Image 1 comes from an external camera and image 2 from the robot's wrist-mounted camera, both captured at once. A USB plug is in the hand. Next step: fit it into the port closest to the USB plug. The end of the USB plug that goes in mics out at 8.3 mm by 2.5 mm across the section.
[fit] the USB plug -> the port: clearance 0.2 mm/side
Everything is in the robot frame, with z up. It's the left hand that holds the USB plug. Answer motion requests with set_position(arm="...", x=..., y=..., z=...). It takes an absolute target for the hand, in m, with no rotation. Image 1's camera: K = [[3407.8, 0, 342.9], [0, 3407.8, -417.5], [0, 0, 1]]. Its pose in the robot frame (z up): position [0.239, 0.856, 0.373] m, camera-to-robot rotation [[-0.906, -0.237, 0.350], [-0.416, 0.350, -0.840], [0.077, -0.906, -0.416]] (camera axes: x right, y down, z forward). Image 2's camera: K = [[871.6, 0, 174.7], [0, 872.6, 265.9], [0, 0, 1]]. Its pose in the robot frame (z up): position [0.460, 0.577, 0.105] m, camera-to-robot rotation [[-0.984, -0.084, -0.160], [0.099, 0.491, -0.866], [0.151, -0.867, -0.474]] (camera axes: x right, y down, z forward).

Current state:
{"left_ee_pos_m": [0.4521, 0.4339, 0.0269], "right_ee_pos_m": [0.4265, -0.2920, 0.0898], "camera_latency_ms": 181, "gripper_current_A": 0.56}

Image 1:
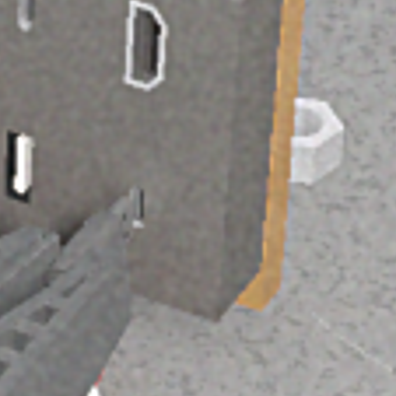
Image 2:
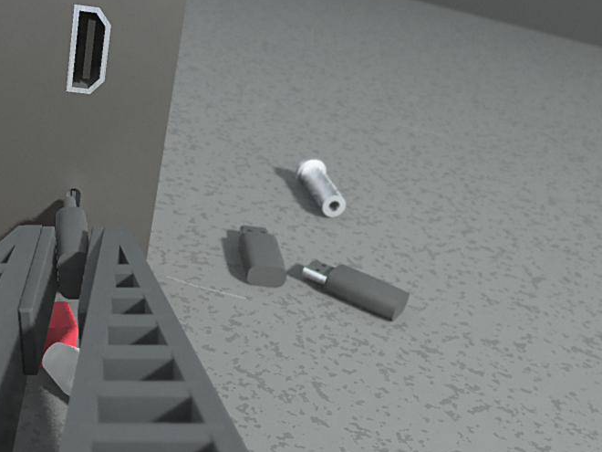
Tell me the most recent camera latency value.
181 ms

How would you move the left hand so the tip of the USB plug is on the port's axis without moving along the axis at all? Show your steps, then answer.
Now at [0.4521, 0.4339, 0.0269]
Move by [-0.0004, 0.0000, 0.0005]
x: 0.4521 - 0.0004 = 0.4517
y: 0.4339 + 0.0000 = 0.4339
z: 0.0269 + 0.0005 = 0.0274
Final answer: set_position(arm="left", x=0.4517, y=0.4339, z=0.0274)

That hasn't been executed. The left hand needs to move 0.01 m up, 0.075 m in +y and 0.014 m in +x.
set_position(arm="left", x=0.4661, y=0.5089, z=0.0369)
